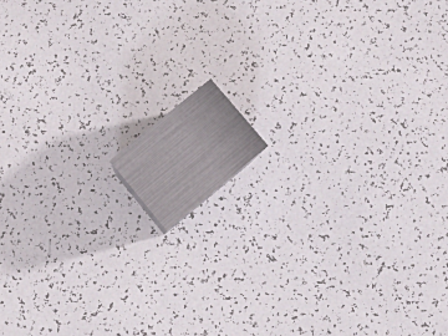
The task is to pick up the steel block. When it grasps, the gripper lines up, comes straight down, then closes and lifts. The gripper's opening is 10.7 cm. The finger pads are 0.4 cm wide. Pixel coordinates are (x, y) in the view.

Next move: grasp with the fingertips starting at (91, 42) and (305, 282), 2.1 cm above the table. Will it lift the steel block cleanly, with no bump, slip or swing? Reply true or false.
true
